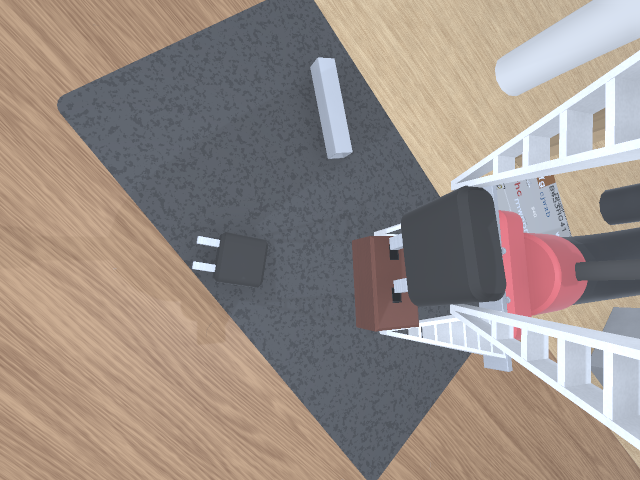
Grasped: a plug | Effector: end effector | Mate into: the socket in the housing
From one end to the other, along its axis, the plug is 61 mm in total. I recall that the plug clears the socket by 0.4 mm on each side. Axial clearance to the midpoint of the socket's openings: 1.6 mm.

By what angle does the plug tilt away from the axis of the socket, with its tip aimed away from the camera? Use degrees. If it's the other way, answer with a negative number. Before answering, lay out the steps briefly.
If it were straight, the plug would be seen about 32° from end-on
It's seen about 35° from end-on
Its back end leans 35 - 32 = 3° further from the camera, so its tip points nearer to the camera
Final answer: -3
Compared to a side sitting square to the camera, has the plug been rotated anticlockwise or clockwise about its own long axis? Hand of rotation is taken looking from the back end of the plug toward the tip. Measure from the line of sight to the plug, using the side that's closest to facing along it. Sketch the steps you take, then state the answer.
Across its tip, its midline runs from [391, 238] to [397, 293]
Square to the camera, that would run from [387, 238] to [402, 292]
So it's rolled about 12° clockwise
Final answer: clockwise
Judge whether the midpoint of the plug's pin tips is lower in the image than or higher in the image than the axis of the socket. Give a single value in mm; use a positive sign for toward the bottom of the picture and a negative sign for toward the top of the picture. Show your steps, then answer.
Tip at [394, 265], socket at [395, 273]
Gap along the axis ≈ 1.6 mm
Pushed straight in, it lands at [392, 265]
Its miss has a component of 8.3 px toward the top of the picture
Scale that way ≈ 1.94 px/mm
Offset = 8.3 / 1.94 = 4.3 mm
Final answer: -4.3
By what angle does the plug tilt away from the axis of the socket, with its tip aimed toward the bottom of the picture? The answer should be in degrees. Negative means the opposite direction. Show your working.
Tip at [394, 265]
50 mm back along its center line: [465, 246]
If it were straight, that would be at [463, 259]
The difference has a component of 12.8 px toward the top of the picture
At about 2.54 px/mm, that's 12.8 / 2.54 = 5.0 mm
Its back end leans asin(5.0 / 50) = 6° that way, so its tip points toward the bottom of the picture
Final answer: 6
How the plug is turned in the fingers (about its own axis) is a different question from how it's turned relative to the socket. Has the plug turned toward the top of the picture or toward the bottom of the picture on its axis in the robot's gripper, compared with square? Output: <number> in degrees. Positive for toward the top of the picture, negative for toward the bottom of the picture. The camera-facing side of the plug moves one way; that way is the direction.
0
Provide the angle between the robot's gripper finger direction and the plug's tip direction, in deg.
12
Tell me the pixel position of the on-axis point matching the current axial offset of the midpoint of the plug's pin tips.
[397, 273]
